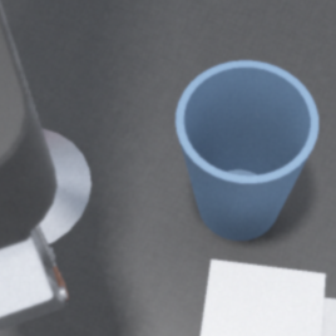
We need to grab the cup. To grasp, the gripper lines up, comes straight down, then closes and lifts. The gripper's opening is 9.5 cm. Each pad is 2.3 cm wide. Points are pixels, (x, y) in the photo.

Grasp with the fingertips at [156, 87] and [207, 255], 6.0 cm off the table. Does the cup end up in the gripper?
No.
